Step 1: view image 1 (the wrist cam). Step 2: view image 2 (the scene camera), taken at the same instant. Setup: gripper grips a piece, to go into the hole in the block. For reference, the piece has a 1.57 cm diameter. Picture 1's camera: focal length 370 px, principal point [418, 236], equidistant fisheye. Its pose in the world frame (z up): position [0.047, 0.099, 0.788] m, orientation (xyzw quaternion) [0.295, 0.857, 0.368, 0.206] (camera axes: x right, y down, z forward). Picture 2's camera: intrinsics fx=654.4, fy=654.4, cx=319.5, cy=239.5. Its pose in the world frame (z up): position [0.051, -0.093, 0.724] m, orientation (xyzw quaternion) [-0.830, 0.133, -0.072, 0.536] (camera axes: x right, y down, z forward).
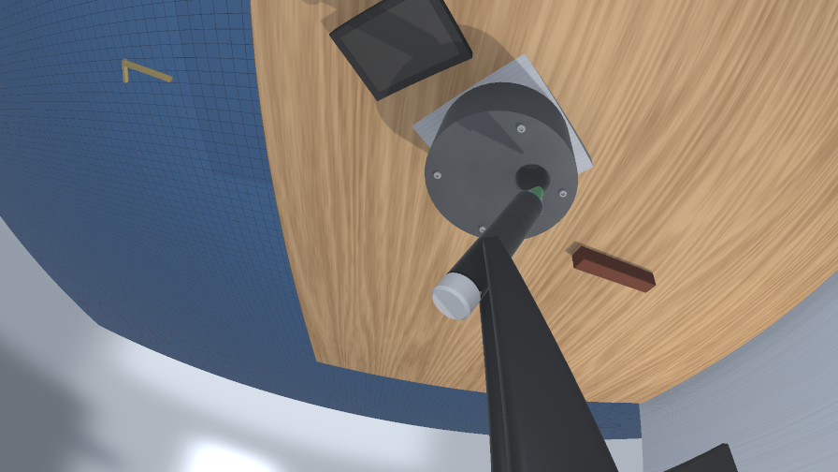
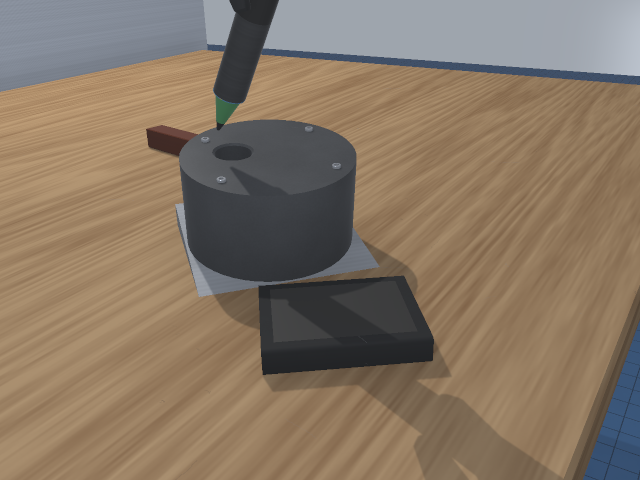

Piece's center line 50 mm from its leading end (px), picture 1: [502, 238]
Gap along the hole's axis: 13.1 mm
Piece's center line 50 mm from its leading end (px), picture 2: [246, 39]
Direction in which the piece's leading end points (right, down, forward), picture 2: [-0.35, 0.68, 0.64]
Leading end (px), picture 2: [218, 129]
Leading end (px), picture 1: [542, 185]
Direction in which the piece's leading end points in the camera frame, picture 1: [0.58, -0.53, 0.62]
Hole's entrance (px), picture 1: [531, 179]
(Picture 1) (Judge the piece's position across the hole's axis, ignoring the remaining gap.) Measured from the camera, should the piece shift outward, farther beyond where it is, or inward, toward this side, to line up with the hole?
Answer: Outward
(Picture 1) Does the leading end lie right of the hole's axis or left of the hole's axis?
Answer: Right
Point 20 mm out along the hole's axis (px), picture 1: [532, 200]
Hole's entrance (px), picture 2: [233, 151]
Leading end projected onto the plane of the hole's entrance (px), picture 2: [219, 154]
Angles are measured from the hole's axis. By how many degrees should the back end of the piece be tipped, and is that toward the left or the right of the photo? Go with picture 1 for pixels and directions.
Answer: 21°, toward the right.
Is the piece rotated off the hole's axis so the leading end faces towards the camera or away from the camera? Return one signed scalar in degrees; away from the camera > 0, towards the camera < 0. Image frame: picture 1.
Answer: 7
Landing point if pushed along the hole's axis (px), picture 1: [541, 172]
